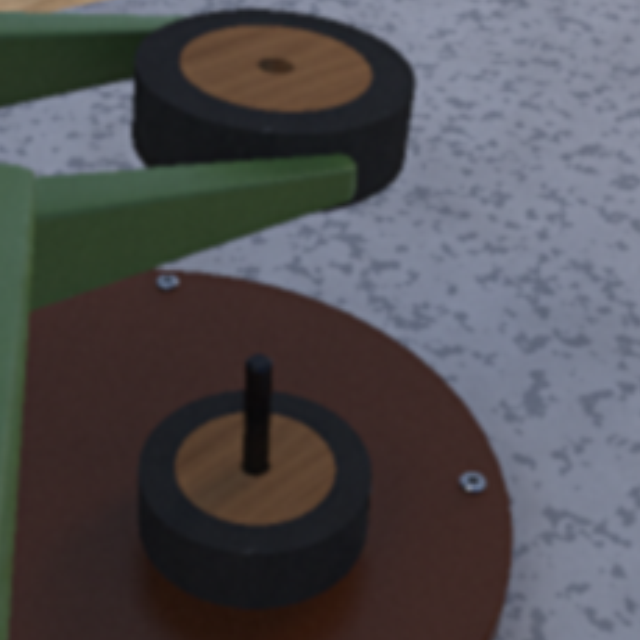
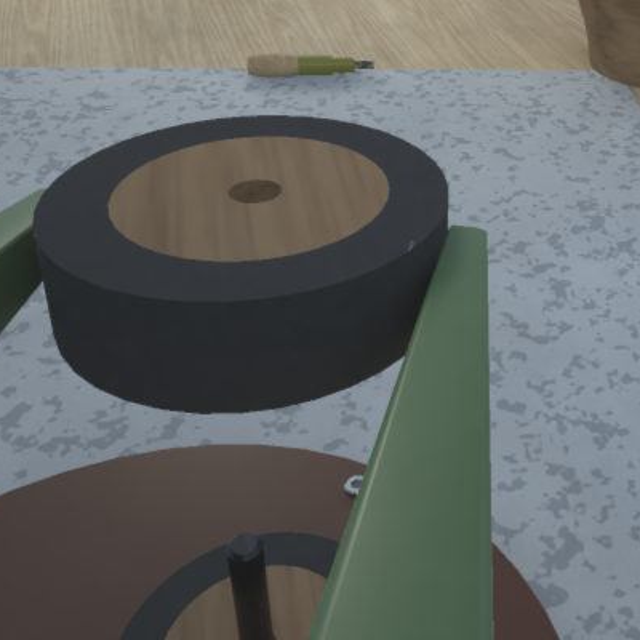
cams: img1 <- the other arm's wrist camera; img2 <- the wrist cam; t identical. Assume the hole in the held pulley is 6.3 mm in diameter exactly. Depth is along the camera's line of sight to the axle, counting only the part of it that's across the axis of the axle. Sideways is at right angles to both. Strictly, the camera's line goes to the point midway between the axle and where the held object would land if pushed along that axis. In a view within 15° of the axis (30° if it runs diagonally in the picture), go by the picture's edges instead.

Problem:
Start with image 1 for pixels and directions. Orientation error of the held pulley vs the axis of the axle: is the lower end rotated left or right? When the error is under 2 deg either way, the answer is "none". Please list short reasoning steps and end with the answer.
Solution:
Lower end at (268, 144)
10 mm back along its center line: (273, 93)
If it were straight, that would be at (270, 94)
The difference has a component of 2.9 px right
At about 5.82 px/mm, that's 2.9 / 5.82 = 0.5 mm
Its back end leans asin(0.5 / 10) = 3° that way, so its lower end points left
Final answer: Left
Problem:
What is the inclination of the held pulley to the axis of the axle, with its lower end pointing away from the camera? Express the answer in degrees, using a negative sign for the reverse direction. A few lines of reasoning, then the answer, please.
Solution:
Lower end at (268, 144)
10 mm back along its center line: (273, 93)
If it were straight, that would be at (270, 94)
The difference has a component of 0.7 px farther from the camera
At about 2.76 px/mm, that's 0.7 / 2.76 = 0.3 mm
Its back end leans asin(0.3 / 10) = 2° that way, so its lower end points closer to the camera
Final answer: -2
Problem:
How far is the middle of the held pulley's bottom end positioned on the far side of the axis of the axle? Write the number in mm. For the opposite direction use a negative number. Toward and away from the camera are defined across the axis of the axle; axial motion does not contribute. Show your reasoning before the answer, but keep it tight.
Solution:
Image 1: lower end at (268, 144), axle at (259, 360)
Image 2: lower end at (263, 293), axle at (244, 543)
Let g be the gap along the axis, d the offset away from image 1's camera, and s the offset to the right in image 1
s ≈ 0.2 mm
In image 1 it looks 36.9 mm out along the axis: 0.78 g + 0.62 d = 36.9
In image 2 it looks 6.2 mm across the axis (right is positive): -0.69 d + 0.72 s = 6.2
Solving: g = 54.3 mm, d = -8.8 mm
Final answer: -8.8
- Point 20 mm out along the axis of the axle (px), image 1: (262, 276)
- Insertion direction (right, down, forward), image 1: [-0.04, 0.89, 0.45]
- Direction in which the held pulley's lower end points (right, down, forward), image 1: [-0.09, 0.90, 0.43]
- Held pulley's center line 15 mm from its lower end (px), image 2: (255, 193)
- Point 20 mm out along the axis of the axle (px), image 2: (232, 456)
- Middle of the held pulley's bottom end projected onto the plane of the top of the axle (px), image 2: (289, 563)
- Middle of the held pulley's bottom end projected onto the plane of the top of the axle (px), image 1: (259, 389)
